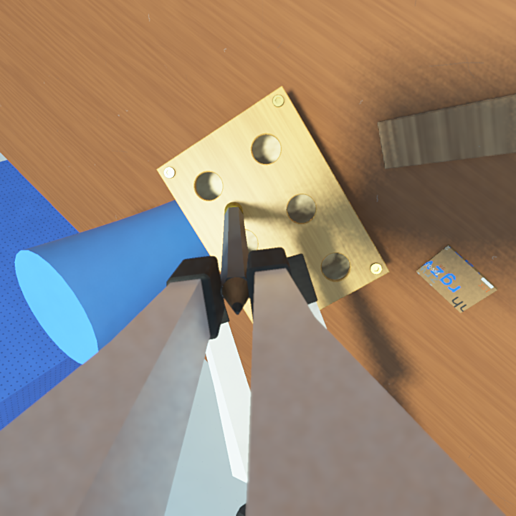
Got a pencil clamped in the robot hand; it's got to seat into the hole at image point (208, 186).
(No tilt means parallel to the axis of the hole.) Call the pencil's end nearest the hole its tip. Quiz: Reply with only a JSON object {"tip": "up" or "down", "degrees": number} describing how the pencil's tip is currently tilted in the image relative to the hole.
{"tip": "up", "degrees": 9}
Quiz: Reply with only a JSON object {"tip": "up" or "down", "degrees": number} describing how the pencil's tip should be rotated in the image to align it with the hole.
{"tip": "down", "degrees": 9}
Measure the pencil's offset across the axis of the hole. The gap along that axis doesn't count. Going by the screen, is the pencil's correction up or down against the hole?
The correction is up on the screen.
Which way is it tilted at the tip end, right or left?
left
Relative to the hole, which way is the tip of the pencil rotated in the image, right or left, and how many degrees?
Left, 9 degrees
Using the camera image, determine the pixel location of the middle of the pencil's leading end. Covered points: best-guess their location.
(233, 210)
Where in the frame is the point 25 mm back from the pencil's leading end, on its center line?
(233, 221)
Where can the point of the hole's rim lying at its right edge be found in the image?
(222, 186)
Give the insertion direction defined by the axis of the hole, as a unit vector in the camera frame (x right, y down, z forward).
[0.10, -0.16, 0.98]
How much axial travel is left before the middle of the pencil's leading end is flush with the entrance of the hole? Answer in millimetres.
Can't tell exactly from nearly end-on: about 0 to 7 mm. A look from the side would help.
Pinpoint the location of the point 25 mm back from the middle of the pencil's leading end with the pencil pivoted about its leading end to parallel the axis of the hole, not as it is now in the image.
(225, 213)
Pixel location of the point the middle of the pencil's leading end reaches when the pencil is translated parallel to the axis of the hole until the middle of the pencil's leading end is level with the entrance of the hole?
(234, 210)
